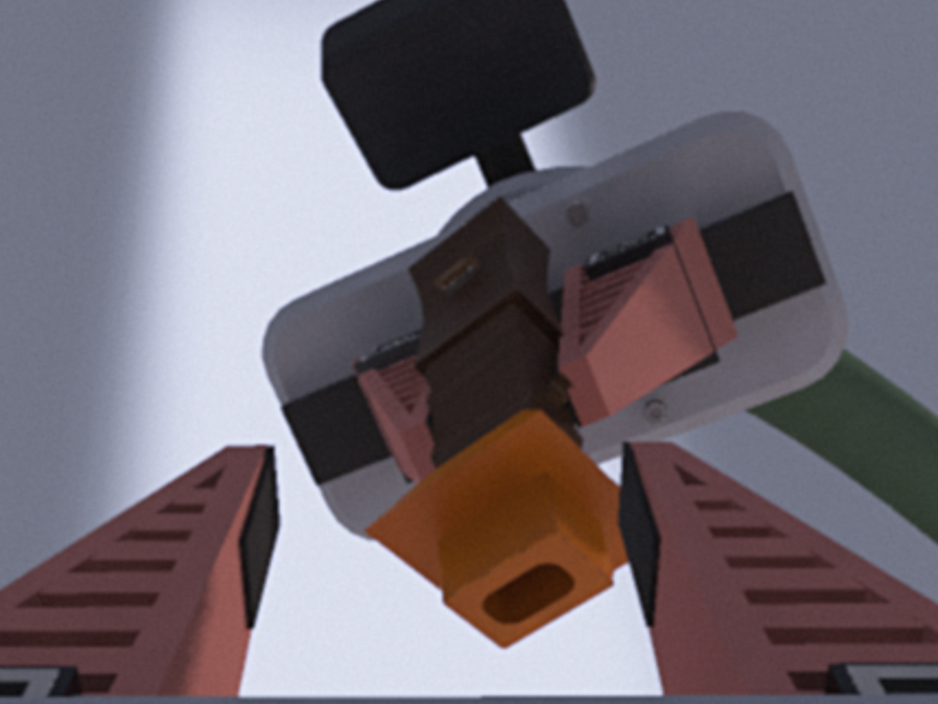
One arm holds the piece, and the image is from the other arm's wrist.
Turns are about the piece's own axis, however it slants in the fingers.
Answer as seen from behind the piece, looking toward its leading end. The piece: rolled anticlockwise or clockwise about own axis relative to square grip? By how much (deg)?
Clockwise, 15.5°
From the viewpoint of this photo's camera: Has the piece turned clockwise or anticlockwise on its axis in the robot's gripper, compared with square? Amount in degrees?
Anticlockwise, 15.5°
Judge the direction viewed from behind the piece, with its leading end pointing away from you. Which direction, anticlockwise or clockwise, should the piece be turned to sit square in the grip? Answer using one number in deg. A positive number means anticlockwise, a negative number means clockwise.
15.5
